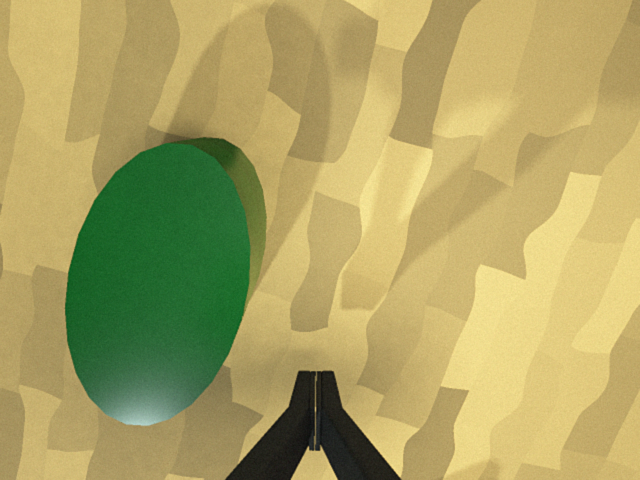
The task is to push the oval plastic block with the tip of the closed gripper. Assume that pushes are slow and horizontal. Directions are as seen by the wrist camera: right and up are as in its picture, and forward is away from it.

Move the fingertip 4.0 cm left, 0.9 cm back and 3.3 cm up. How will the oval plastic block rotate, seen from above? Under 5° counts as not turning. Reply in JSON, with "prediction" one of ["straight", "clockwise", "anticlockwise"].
{"prediction": "straight"}

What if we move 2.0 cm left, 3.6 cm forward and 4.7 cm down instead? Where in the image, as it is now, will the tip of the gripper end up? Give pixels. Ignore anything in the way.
(269, 473)

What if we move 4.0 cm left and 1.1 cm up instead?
(200, 358)
